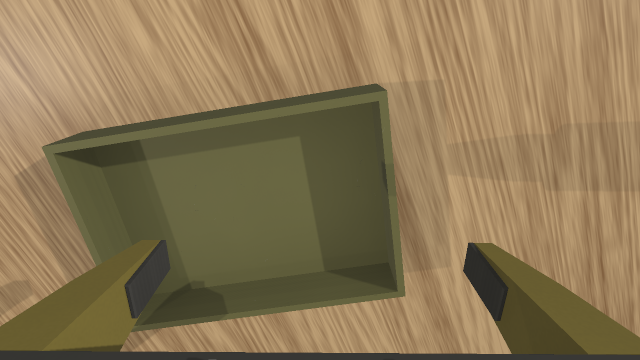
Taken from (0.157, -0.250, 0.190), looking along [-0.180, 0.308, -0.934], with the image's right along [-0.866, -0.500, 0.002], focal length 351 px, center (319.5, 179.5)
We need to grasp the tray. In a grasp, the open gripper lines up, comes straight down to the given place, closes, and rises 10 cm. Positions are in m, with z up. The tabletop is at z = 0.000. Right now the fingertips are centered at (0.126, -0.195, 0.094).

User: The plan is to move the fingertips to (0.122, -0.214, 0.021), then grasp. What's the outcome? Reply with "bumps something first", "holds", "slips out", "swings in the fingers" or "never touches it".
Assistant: holds

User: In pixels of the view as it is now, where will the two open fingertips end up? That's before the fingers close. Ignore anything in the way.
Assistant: (247, 148) and (437, 150)

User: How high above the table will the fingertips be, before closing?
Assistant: 0.021 m

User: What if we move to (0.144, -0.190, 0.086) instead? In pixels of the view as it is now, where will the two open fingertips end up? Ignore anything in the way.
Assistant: (121, 229) and (404, 231)

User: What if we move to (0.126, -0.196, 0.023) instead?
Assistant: (225, 174) and (412, 176)

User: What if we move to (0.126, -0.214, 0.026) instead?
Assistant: (239, 147) and (434, 149)

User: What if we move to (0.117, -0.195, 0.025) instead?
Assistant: (237, 186) and (425, 188)
